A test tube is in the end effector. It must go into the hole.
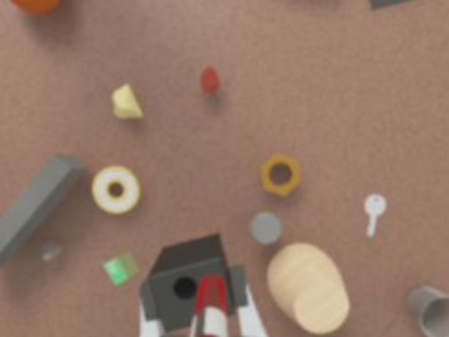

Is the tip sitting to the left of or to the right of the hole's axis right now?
Right
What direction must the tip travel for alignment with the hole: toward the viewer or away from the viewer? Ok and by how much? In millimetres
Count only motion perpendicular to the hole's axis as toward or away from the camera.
11 mm away
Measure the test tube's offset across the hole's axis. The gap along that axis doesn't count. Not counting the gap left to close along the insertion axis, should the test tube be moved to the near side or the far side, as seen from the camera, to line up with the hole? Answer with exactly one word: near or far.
far
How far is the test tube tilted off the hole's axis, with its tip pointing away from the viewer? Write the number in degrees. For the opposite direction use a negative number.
0
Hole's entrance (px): (185, 288)
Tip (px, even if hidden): (212, 286)
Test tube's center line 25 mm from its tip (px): (211, 305)
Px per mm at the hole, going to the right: 2.1
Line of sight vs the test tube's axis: 16 degrees
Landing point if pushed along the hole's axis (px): (212, 270)
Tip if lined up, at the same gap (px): (181, 306)
